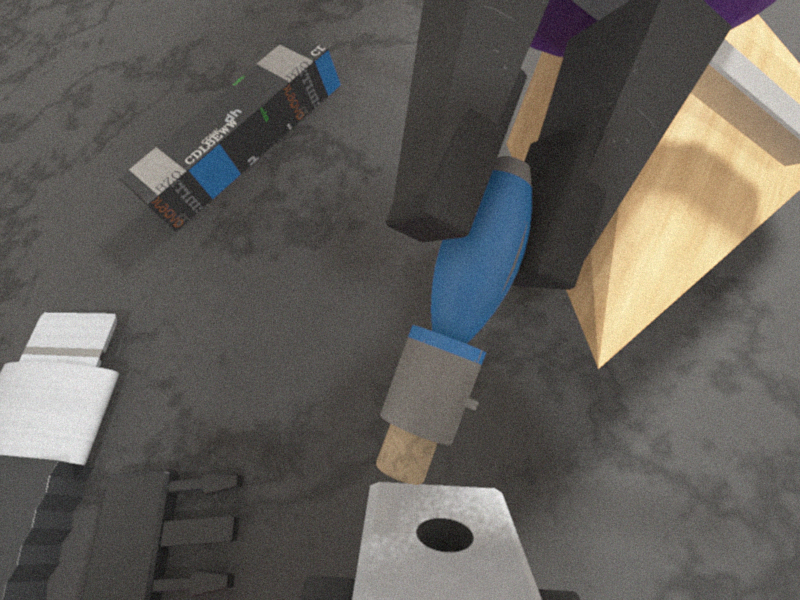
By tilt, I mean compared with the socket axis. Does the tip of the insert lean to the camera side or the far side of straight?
It leans to the camera side, by 12.3°.
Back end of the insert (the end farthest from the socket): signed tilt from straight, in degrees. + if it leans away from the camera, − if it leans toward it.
12.3°
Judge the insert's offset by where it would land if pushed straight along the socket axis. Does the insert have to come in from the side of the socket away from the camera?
Yes
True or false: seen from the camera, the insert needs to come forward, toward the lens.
True
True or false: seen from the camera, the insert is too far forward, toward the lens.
False
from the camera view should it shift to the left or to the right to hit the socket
to the right
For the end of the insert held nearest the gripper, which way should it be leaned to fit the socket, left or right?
left
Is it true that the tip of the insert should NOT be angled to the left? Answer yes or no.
yes
